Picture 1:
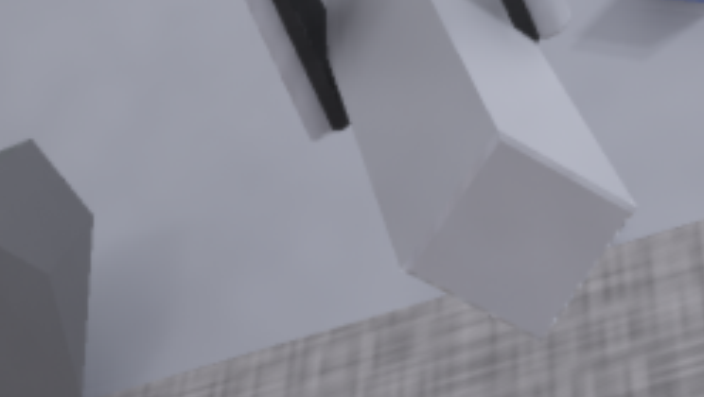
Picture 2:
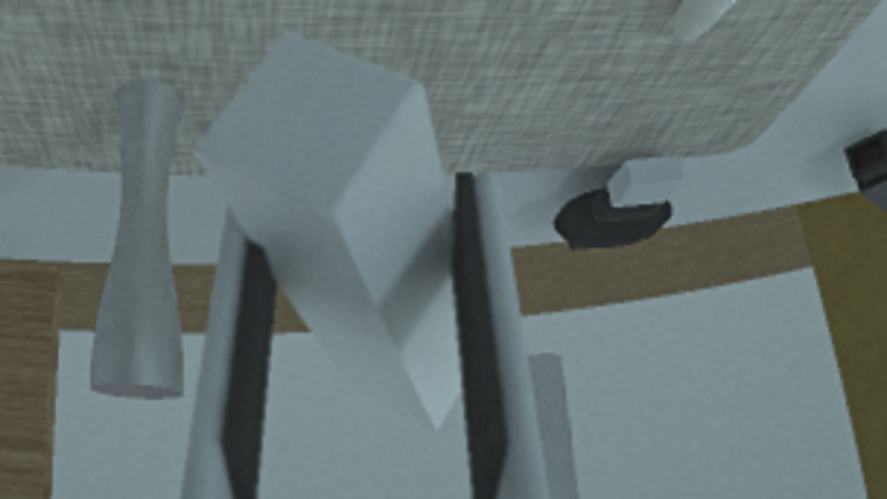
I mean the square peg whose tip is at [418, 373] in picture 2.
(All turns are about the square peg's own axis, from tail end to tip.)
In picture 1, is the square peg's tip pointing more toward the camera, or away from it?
toward
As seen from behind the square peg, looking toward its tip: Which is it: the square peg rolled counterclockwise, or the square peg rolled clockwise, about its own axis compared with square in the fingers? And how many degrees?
30° clockwise
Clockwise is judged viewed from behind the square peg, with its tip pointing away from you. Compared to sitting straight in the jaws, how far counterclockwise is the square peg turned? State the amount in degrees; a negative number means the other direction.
-30
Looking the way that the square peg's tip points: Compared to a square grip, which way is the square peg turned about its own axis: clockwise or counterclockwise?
clockwise
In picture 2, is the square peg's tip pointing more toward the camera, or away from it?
away
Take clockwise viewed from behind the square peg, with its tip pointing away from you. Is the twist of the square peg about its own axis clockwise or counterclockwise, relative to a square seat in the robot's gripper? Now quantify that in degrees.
30° clockwise
